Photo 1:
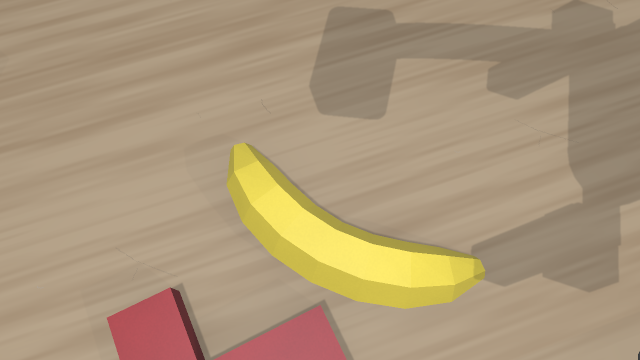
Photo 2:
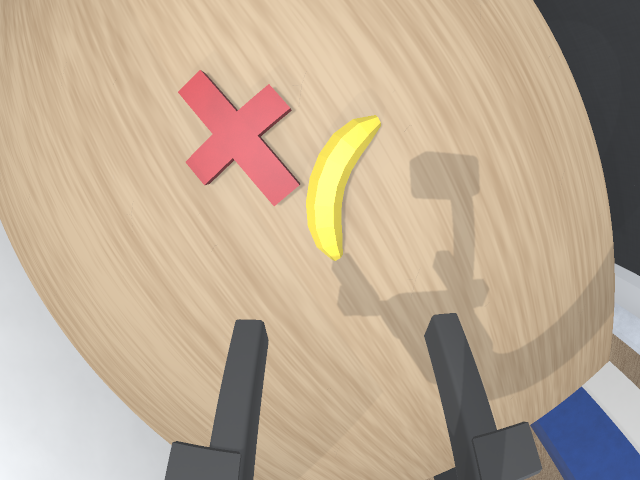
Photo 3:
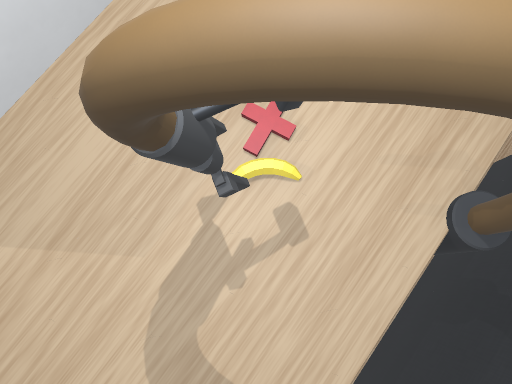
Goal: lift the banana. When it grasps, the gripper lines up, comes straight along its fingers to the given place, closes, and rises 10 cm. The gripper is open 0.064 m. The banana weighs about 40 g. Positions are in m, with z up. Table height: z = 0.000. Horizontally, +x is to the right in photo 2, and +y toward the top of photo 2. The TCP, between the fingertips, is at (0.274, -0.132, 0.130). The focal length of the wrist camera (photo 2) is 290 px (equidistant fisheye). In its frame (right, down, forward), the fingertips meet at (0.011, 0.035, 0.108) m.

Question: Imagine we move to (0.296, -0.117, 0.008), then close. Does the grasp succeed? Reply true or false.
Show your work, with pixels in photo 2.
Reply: Open fingertips: (321, 222) and (403, 221)
Their height above the table: 0.008 m
Way in: a finger hits the banana at (320, 240).
Answer: false

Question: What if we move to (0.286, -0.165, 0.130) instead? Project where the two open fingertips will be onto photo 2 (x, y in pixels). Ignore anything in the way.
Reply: (299, 389) and (437, 380)

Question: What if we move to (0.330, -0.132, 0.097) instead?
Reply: (391, 293) and (499, 285)

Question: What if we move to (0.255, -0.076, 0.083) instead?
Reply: (239, 176) and (369, 173)

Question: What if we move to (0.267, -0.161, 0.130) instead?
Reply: (257, 381) and (400, 379)

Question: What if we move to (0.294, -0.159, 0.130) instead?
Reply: (317, 380) and (455, 369)

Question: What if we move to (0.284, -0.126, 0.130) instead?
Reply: (290, 317) and (451, 310)

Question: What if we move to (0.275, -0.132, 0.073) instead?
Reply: (285, 274) and (397, 272)

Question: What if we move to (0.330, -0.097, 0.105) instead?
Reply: (401, 226) and (518, 226)
